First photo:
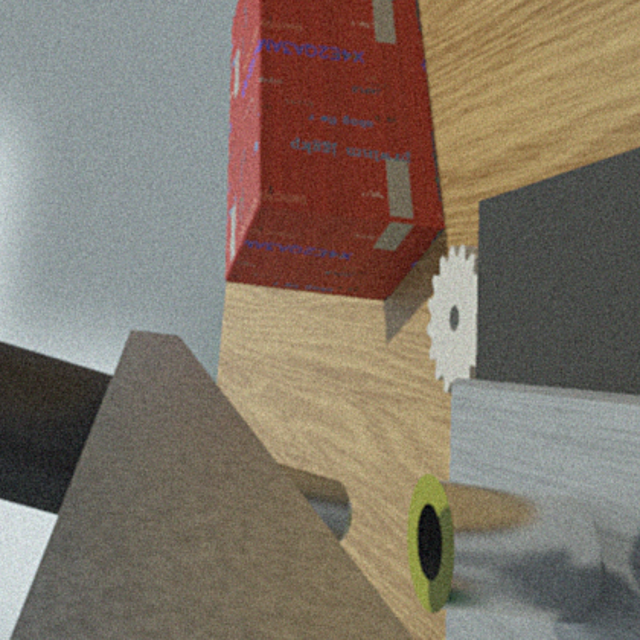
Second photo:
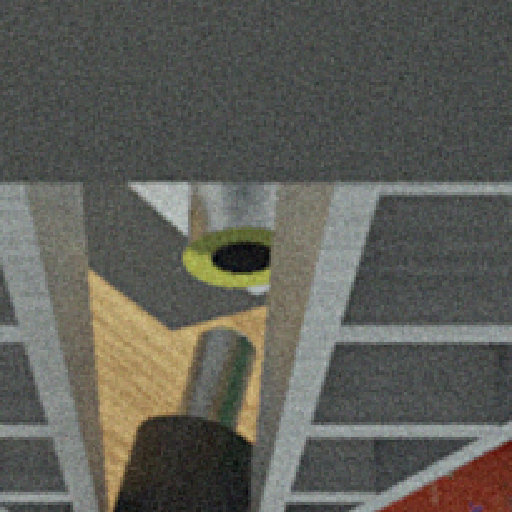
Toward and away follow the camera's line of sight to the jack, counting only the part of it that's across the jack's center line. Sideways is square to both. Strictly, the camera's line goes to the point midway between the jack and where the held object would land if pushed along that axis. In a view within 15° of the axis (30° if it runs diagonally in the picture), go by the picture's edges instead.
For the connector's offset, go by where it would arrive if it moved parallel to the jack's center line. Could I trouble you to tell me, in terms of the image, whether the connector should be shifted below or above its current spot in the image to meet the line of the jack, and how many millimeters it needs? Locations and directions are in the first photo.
Below, 1.1 mm

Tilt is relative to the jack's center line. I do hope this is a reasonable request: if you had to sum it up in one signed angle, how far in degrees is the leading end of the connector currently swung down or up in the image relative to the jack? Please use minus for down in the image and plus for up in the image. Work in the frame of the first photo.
-8°

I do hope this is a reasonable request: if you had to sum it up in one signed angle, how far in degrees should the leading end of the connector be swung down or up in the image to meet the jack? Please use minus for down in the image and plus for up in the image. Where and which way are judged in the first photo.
+8°

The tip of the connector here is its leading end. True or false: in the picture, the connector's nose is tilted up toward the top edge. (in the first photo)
False

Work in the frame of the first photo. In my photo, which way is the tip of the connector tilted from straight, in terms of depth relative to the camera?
Away from the camera

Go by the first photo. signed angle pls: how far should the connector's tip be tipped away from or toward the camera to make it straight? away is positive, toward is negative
-13°

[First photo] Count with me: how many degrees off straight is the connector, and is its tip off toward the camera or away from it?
13 degrees, away from the camera.

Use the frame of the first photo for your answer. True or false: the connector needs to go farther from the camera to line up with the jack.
True
